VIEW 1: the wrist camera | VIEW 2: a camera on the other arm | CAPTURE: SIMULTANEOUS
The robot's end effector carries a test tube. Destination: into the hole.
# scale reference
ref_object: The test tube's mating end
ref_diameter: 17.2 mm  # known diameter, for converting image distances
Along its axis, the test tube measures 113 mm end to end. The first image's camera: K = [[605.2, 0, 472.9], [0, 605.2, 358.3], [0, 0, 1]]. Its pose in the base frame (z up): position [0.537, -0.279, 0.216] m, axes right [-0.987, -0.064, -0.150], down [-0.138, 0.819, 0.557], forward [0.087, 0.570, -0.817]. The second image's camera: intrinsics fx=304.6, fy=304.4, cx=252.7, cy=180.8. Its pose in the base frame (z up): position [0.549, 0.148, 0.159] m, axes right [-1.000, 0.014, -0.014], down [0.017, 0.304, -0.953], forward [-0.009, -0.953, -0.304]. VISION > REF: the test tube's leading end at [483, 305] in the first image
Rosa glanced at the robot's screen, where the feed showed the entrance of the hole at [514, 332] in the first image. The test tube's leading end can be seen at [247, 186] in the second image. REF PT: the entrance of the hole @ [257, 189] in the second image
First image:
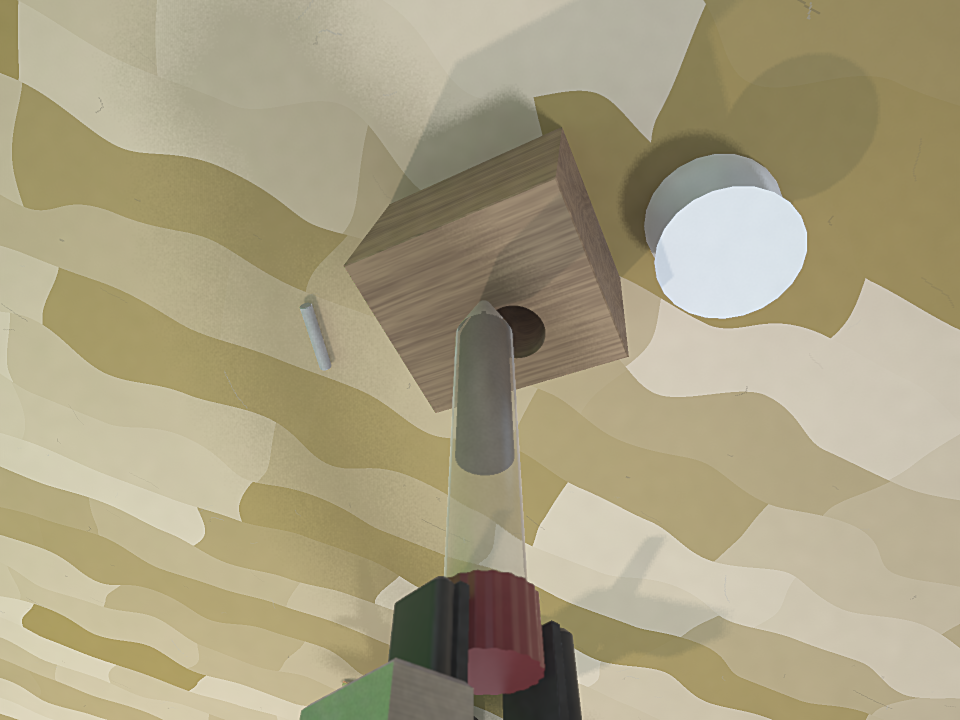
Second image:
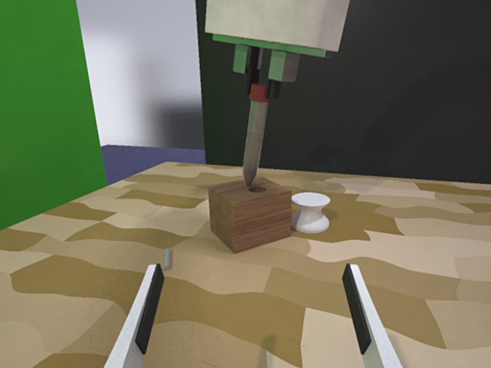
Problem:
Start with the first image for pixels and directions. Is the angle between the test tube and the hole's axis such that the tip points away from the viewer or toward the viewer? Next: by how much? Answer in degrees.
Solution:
6° toward

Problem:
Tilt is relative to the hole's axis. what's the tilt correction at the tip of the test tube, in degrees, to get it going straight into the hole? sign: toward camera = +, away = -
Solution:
-6°

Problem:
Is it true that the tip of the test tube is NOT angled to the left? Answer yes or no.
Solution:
no

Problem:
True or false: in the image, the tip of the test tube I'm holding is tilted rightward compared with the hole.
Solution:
False

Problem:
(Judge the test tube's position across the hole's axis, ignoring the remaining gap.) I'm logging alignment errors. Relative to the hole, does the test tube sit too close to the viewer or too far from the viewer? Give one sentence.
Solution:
It sits too close to the viewer.

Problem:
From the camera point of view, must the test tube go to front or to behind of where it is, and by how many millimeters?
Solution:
To behind, 8 mm

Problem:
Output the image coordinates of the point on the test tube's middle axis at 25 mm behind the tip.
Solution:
[484, 357]

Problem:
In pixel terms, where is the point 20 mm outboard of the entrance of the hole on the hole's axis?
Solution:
[508, 367]

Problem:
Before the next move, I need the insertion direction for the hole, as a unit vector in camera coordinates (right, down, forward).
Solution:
[0.15, -0.56, 0.82]

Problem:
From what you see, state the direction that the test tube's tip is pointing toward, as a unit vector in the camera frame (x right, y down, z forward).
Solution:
[0.01, -0.66, 0.75]

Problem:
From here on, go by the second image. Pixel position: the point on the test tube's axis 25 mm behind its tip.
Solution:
[250, 166]

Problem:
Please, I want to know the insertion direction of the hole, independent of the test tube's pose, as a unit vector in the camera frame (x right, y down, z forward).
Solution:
[0.01, 0.95, 0.30]

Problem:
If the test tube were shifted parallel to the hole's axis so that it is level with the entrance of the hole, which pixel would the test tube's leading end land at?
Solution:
[247, 187]

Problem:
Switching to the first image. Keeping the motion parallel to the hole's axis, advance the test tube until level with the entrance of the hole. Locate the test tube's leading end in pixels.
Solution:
[484, 304]

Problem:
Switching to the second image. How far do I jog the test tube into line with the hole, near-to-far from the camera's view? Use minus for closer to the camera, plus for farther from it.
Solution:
-9 mm

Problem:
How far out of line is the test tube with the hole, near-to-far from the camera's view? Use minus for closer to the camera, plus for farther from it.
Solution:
+9 mm

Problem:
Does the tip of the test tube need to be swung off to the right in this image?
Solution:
Yes.

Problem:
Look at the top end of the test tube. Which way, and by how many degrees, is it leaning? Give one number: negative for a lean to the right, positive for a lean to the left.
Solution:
-8°
